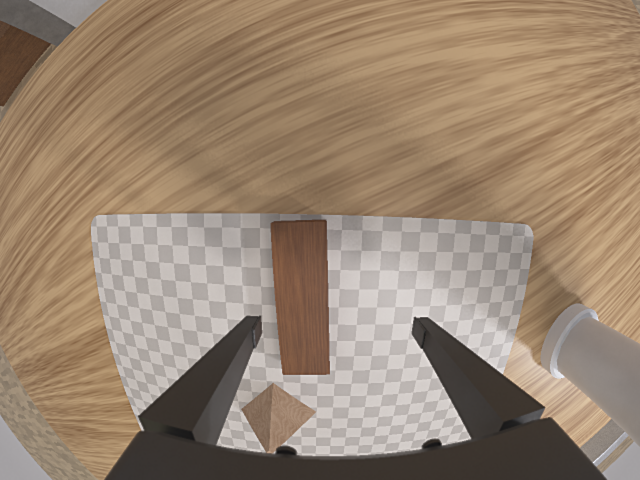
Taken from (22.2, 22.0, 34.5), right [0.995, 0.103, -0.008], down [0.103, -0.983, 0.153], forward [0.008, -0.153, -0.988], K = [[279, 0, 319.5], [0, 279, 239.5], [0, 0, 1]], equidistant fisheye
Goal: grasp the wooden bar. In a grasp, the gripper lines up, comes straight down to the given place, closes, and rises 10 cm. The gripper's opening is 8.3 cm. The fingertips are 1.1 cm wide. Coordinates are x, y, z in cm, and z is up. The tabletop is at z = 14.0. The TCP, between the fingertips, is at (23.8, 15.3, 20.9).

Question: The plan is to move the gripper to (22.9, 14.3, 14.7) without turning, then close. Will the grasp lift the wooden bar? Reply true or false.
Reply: true

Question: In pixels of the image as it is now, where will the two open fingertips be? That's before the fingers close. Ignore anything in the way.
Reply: (267, 298) and (375, 300)

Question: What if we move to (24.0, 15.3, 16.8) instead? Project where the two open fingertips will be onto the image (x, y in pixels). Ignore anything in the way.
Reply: (277, 298) and (397, 299)

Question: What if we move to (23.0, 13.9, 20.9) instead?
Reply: (248, 343) and (395, 345)
